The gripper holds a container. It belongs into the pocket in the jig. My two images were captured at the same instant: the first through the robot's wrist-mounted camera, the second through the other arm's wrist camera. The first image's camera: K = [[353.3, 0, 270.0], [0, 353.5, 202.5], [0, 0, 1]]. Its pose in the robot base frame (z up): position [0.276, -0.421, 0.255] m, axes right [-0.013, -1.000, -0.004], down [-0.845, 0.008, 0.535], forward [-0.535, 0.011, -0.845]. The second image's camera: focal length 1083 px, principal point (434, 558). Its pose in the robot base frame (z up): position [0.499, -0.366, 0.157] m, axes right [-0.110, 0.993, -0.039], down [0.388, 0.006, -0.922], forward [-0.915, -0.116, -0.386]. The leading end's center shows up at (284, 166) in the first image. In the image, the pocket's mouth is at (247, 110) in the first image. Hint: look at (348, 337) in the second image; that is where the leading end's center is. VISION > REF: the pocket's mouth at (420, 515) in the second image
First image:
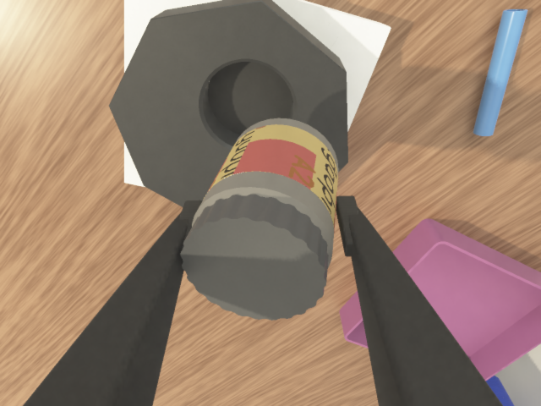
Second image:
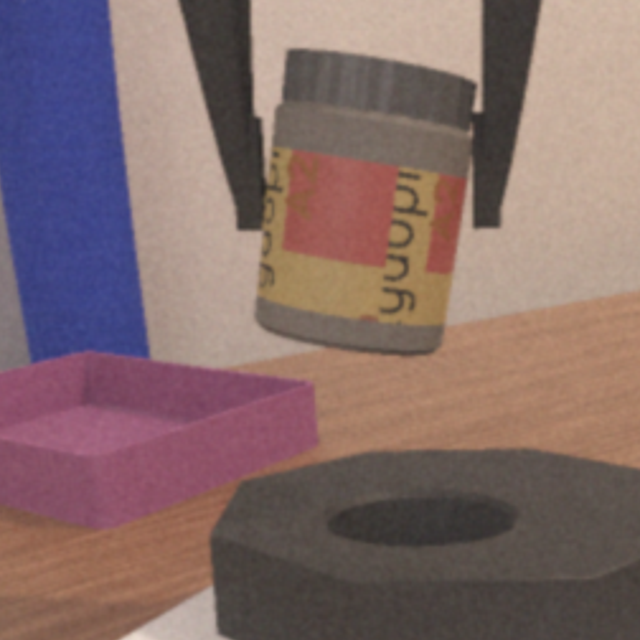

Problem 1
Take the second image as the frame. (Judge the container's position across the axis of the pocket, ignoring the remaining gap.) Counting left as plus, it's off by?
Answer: 19 mm
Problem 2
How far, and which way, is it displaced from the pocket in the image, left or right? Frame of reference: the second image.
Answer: 19 mm left
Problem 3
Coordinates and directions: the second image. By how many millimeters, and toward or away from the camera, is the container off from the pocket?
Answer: 13 mm away from the camera.
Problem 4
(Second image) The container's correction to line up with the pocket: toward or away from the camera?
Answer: Toward
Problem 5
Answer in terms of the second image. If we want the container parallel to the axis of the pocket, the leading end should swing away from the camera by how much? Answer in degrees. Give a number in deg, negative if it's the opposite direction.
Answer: -1
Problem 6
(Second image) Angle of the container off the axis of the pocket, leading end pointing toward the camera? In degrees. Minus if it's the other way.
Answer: -1
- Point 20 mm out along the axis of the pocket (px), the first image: (245, 124)
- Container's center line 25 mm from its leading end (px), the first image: (275, 196)
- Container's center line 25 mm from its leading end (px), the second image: (359, 246)
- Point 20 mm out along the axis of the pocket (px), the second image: (419, 446)
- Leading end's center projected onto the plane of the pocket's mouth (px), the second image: (354, 505)
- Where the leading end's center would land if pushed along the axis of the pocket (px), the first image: (283, 125)
